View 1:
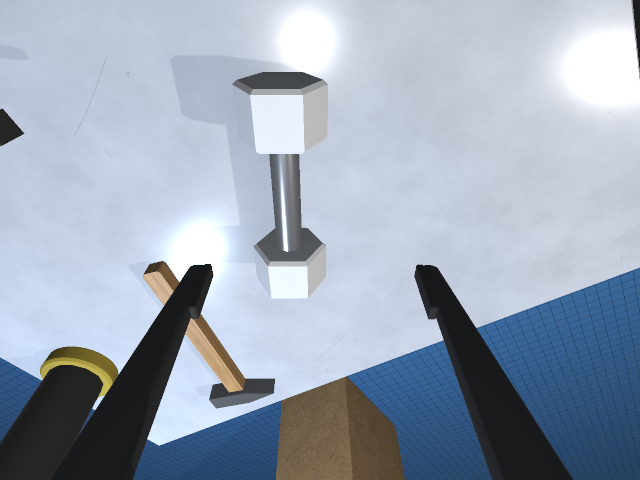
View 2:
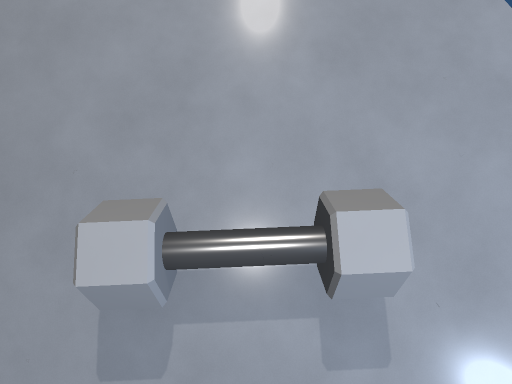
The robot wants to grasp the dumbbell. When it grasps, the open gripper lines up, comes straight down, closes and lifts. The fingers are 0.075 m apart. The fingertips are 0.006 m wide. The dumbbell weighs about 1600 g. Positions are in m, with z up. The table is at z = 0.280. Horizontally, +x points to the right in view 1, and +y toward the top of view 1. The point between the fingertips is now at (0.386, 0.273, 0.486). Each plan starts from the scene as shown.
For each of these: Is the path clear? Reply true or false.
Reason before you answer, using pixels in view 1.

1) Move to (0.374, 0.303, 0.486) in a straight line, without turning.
Path of the gripper's tip: (314, 269) to (277, 199)
Height above the table: 0.206 m to 0.206 m
Nothing is in the way.
Answer: true

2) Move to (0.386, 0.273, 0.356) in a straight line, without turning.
Path of the gripper's tip: (314, 269) to (314, 141)
Height above the table: 0.206 m to 0.076 m
Nothing is in the way.
Answer: true
